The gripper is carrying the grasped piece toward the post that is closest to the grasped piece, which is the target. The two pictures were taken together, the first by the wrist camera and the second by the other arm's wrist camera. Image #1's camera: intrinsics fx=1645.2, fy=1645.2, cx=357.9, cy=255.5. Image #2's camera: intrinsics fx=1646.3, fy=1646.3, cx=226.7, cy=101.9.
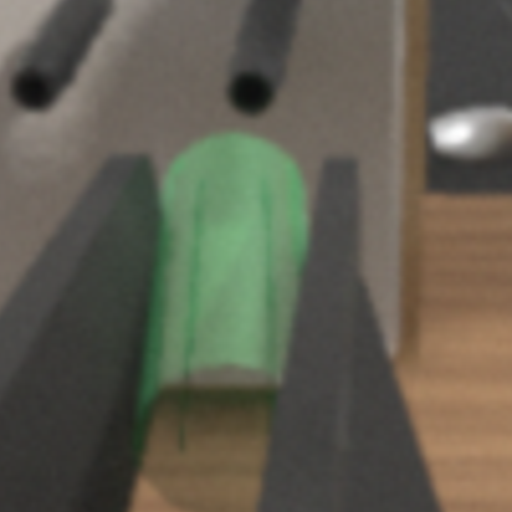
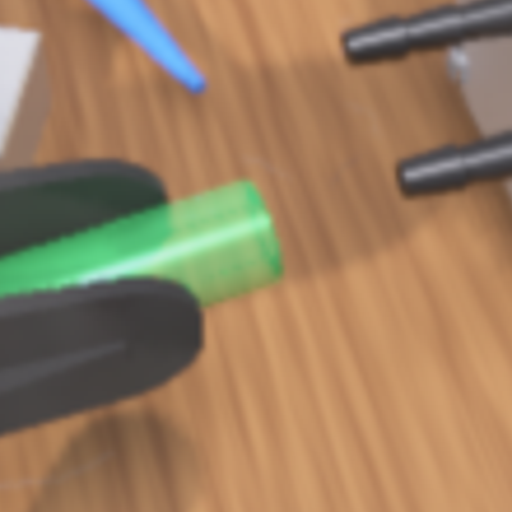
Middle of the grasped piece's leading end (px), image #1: [233, 198]
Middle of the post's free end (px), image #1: [250, 93]
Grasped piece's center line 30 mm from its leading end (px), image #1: [228, 407]
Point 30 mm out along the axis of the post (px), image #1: [209, 246]
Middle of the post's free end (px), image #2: [400, 180]
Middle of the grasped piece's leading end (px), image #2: [264, 230]
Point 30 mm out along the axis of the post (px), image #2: [112, 247]
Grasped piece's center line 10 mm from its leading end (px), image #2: [172, 261]
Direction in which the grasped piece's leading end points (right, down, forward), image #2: [0.94, -0.30, 0.18]
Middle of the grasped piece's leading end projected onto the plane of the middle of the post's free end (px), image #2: [398, 198]
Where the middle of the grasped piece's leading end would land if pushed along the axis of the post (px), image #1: [250, 130]
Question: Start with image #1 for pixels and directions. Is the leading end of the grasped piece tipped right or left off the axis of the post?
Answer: Left
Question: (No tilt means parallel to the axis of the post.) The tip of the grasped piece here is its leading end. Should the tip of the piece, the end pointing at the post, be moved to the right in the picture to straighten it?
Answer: Yes
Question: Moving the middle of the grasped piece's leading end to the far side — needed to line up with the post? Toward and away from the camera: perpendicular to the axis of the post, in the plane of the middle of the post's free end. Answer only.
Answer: No
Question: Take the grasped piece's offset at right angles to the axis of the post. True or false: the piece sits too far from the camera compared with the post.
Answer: True
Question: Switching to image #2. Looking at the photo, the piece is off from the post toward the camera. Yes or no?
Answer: No
